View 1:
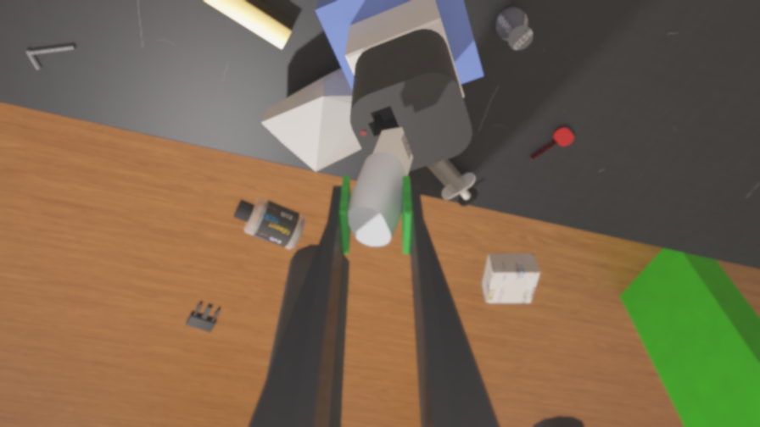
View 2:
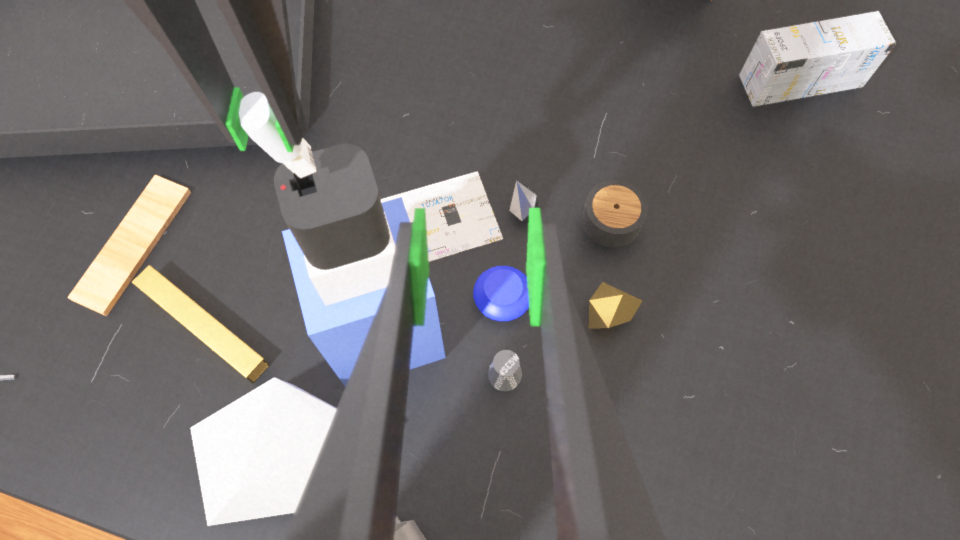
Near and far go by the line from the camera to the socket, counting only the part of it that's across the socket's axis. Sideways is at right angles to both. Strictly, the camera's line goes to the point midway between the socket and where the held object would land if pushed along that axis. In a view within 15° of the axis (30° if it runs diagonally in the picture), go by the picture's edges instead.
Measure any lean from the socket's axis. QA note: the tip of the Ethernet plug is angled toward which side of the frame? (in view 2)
Right
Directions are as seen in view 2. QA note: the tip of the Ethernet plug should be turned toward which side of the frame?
Left
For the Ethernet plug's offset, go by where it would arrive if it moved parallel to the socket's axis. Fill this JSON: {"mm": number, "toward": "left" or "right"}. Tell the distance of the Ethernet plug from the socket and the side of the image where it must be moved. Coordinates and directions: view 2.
{"mm": 3.3, "toward": "left"}
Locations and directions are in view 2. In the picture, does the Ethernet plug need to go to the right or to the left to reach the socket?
It needs to go to the left.
